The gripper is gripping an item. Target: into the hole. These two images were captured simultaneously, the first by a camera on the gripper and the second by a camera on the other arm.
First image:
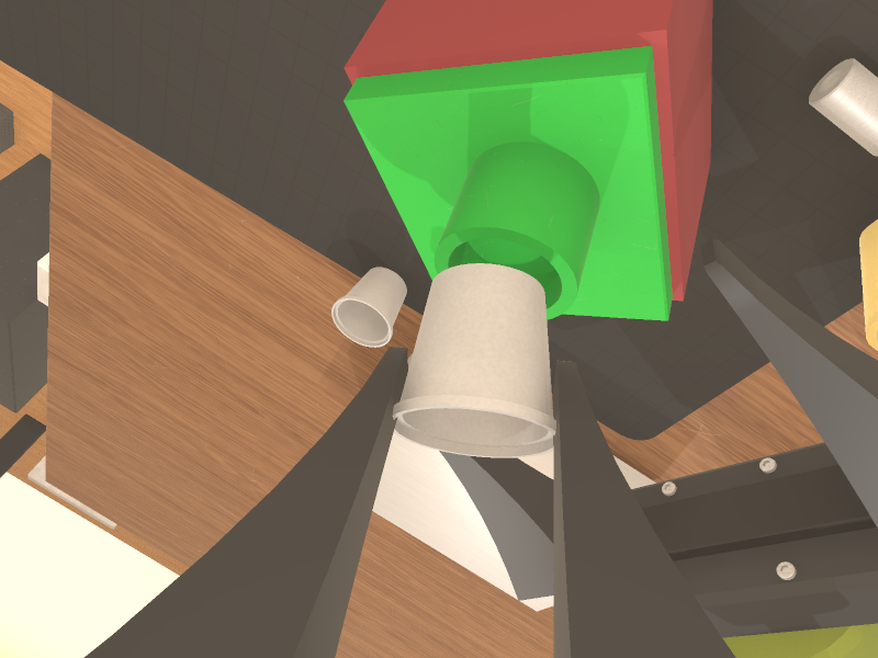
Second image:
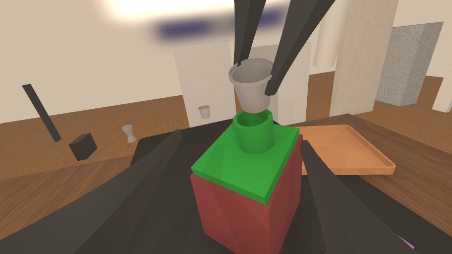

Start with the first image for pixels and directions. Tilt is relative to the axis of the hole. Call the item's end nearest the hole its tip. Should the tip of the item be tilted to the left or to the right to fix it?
The tip should be tilted to the right.
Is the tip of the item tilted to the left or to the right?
The tip is tilted to the left.
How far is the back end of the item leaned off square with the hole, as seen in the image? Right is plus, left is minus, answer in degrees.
12°
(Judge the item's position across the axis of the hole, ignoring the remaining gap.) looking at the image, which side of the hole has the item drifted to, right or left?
left
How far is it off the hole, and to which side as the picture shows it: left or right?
2 mm to the left
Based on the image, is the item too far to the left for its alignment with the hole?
Yes
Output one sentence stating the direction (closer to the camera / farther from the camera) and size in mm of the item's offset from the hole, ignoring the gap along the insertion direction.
The item is 7 mm closer to the camera.
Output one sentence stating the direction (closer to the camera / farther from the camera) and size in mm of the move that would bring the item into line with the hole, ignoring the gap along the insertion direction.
Move it 7 mm farther from the camera.
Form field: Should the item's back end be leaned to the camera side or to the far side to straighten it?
The back end should be leaned 6° to the camera side.
